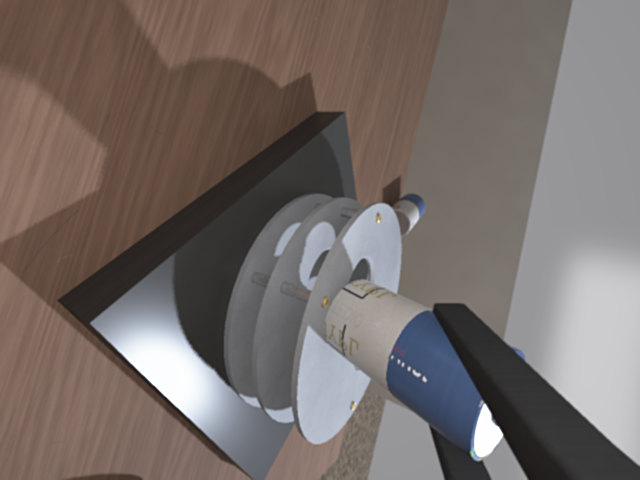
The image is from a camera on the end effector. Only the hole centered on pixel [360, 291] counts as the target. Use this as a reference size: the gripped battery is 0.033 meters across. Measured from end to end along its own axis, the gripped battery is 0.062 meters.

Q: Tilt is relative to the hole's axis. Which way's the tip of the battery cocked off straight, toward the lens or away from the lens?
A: Away

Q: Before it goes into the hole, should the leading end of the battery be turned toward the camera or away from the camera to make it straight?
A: toward

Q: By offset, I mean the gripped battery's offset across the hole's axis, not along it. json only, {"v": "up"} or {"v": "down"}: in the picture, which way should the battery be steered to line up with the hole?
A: {"v": "up"}

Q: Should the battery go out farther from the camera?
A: Yes

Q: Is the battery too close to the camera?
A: Yes.

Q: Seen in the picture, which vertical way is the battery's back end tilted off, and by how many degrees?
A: Down, 8°

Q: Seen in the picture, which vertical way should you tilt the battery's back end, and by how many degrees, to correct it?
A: Up, 8°
